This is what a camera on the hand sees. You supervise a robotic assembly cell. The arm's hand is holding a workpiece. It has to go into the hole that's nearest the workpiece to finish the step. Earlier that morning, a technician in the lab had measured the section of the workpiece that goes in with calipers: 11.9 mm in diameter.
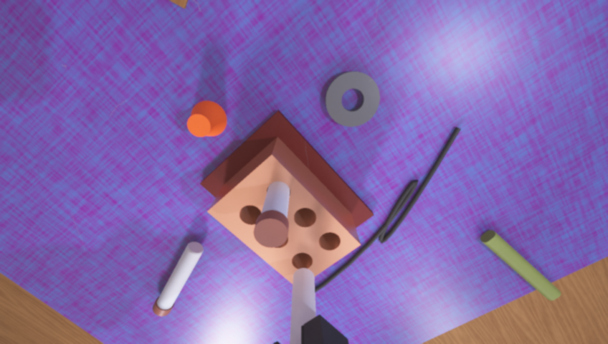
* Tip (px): (303, 275)
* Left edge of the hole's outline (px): (291, 261)
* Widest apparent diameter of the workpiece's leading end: 19 px
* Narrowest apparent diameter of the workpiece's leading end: 15 px
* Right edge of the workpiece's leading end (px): (313, 275)
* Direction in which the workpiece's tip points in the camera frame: [0.00, -0.38, 0.92]
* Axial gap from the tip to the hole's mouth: 11 mm
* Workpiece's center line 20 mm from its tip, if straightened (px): (303, 304)
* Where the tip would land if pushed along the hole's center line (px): (303, 262)
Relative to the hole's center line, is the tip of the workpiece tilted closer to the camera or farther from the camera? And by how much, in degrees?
0°
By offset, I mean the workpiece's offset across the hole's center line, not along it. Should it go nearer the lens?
Yes
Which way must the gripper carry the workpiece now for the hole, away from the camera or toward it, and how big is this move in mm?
Toward the camera, 1 mm.
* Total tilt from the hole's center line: 0°
